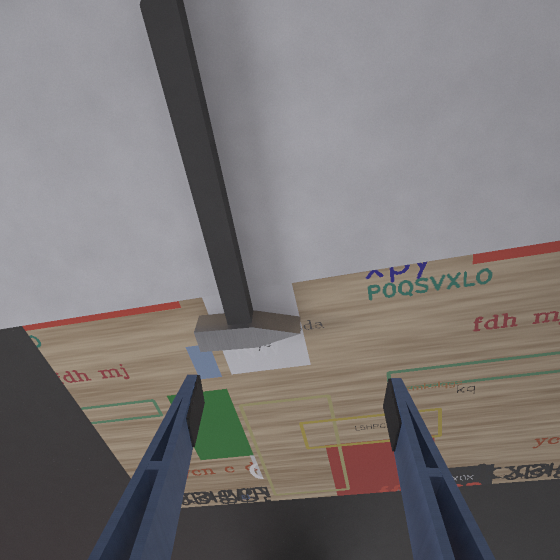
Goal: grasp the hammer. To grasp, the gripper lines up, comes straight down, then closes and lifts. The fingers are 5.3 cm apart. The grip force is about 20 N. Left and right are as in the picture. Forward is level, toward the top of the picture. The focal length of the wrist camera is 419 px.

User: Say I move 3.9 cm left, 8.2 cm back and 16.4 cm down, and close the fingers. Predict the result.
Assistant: It's held firmly, and lifts cleanly.

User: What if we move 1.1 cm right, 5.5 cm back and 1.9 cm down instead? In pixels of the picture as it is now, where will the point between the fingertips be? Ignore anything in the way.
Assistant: (317, 446)

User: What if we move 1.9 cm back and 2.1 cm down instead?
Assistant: (292, 381)

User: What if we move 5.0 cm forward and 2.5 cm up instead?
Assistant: (297, 306)

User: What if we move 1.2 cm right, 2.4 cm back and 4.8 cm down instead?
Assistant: (322, 341)

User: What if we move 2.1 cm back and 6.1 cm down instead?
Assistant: (293, 315)

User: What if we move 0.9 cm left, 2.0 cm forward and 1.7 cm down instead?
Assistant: (265, 299)

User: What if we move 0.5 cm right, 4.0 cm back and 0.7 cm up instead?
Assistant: (305, 488)

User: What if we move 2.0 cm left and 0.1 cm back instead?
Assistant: (224, 390)
